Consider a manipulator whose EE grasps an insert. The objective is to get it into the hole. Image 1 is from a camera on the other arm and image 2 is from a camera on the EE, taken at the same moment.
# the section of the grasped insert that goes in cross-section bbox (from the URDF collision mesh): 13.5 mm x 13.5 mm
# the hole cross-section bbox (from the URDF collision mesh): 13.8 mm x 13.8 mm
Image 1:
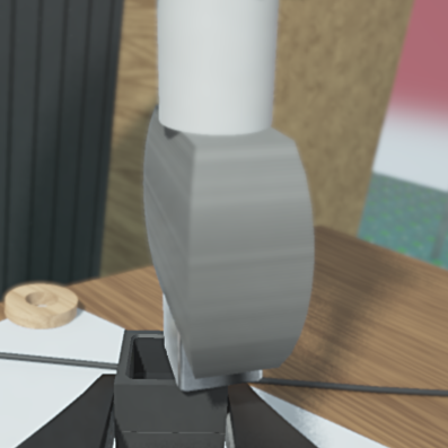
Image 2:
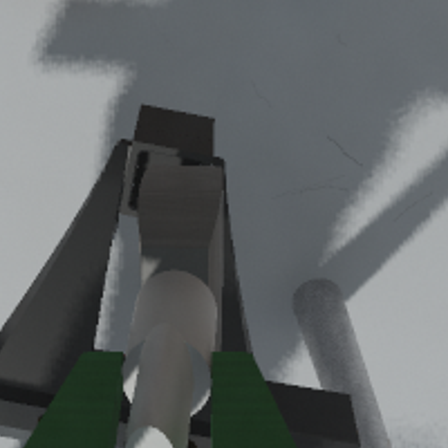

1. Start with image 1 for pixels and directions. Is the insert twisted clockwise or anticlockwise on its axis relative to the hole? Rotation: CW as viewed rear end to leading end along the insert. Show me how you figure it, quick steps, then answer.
Across its leading end, its midline runs from (172, 367) to (248, 357)
Matched to the hole, that would run from (171, 362) to (250, 361)
So it's rolled about 12° anticlockwise
Answer: anticlockwise
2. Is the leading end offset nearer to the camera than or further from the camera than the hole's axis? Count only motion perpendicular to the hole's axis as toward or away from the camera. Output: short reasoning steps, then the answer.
Image 1: leading end at (211, 362), hole at (171, 355)
Image 2: leading end at (191, 207), hole at (165, 185)
Let g be the gap along the axis, d the offset away from image 1's camera, and s the offset to the right in image 1
s ≈ 6.6 mm
In image 1 it looks -1.0 mm out along the axis: 0.86 g + 0.51 d - 0.02 s = -1.0
In image 2 it looks 4.0 mm out along the axis: 0.41 g - 0.91 d + 0.1 s = 4.0
Solving: g = 0.9 mm, d = -3.3 mm
Answer: nearer
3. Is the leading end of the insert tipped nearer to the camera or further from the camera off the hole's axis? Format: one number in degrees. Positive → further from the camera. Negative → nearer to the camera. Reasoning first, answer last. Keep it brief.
If it were straight, the insert would be seen about 59° from end-on
It's seen about 55° from end-on
Its rear end leans 59 - 55 = 4° nearer to the camera, so its leading end points further from the camera
Answer: 4
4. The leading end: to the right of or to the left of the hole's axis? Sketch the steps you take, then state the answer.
Leading end at (211, 362), hole at (171, 355)
Gap along the axis ≈ 1.0 mm
Pushed straight in, it lands at (210, 367)
Its miss has a component of 39.5 px to the right
Scale that way ≈ 6.0 px/mm
Offset = 39.5 / 6.0 = 6.6 mm
Answer: right
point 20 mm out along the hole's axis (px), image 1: (173, 244)
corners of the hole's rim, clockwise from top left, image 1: (134, 335), (210, 336), (214, 378), (127, 377)
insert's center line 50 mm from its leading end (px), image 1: (216, 39)
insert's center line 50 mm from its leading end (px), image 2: (171, 346)
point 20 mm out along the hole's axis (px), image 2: (160, 226)
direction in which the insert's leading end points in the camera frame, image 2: [0.06, -0.52, 0.85]
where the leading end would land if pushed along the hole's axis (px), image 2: (191, 205)
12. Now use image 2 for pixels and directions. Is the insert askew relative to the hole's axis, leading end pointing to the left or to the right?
right
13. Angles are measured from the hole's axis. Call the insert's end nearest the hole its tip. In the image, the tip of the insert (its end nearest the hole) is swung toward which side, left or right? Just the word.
right
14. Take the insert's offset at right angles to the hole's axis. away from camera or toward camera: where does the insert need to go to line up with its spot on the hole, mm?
toward camera, 4.2 mm
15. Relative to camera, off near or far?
Far
